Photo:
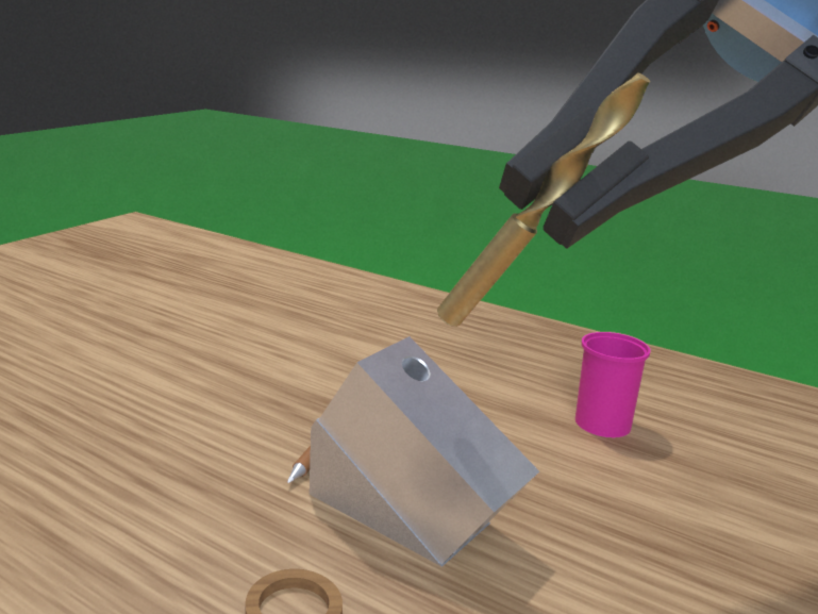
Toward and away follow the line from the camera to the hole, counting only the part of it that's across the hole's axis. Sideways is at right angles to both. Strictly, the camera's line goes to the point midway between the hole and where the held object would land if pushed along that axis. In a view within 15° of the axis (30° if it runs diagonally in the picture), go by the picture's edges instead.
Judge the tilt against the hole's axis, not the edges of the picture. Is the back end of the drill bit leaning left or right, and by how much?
Right, 3°
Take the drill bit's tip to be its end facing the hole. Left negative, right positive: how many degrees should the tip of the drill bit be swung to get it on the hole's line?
3°
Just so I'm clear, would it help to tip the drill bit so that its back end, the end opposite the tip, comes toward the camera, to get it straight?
Yes
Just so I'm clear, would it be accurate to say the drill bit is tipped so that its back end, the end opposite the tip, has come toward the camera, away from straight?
No
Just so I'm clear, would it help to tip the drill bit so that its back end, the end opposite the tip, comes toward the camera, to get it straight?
Yes
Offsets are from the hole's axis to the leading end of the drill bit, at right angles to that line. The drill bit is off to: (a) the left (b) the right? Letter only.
a
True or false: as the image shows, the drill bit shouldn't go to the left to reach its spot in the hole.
True
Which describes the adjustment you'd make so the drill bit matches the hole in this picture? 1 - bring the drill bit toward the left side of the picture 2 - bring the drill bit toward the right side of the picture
2
